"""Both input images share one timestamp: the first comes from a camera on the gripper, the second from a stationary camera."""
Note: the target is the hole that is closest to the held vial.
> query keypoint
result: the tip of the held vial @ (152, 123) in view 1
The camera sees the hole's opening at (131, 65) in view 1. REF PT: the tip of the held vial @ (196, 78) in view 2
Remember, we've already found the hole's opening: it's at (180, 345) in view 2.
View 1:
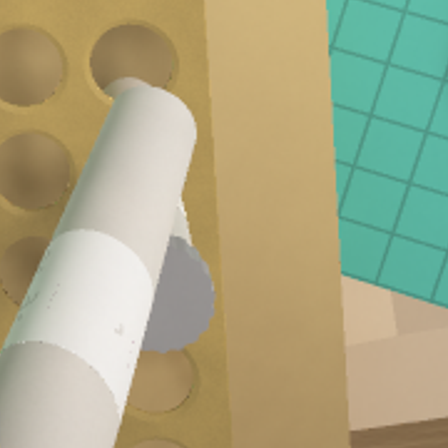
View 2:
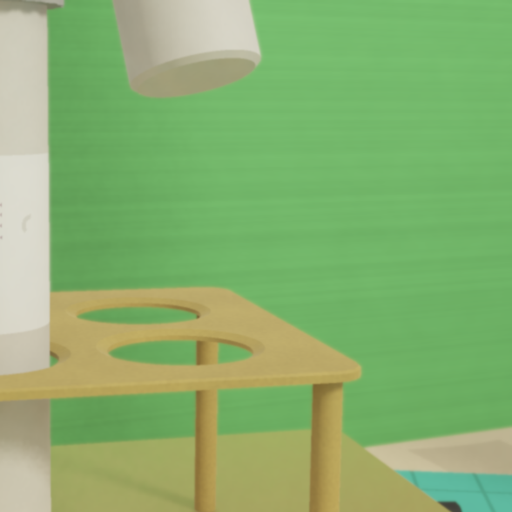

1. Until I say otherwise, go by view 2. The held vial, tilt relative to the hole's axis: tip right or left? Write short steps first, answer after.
Tip at (196, 78)
10 mm back along its center line: (184, 22)
If it were straight, that would be at (197, 18)
The difference has a component of 12.5 px left
At about 5.93 px/mm, that's 12.5 / 5.93 = 2.1 mm
Its rear end leans asin(2.1 / 10) = 12° that way, so its tip points right
Final answer: Right

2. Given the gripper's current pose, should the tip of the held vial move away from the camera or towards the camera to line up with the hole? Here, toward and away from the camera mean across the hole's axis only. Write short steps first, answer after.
View 2: tip at (196, 78), hole at (180, 345)
View 1: tip at (152, 123), hole at (131, 65)
Let g be the gap along the axis, d the offset away from view 2's camera, and s the offset to the right in view 2
s ≈ 2.3 mm
In view 2 it looks 44.9 mm out along the axis: 0.98 g + 0.22 d = 44.9
In view 1 it looks 3.1 mm across the axis (right is positive): -0.94 d + 0.35 s = 3.1
Solving: g = 46.4 mm, d = -2.4 mm
Final answer: Away

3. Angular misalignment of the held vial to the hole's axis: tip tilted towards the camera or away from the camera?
Towards
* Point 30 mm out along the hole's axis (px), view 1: (137, 103)
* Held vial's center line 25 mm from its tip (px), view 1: (131, 182)
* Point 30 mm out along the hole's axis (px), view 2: (181, 175)
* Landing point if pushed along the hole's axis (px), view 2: (193, 348)
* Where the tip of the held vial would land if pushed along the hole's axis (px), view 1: (140, 59)

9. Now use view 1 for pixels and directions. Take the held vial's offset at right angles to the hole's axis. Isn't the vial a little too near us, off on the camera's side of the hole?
Yes

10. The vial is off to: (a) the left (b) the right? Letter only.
b

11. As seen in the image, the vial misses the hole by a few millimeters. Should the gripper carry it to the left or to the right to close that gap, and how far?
To the left, 3.1 mm

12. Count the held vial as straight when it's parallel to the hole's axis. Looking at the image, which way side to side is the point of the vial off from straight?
Right
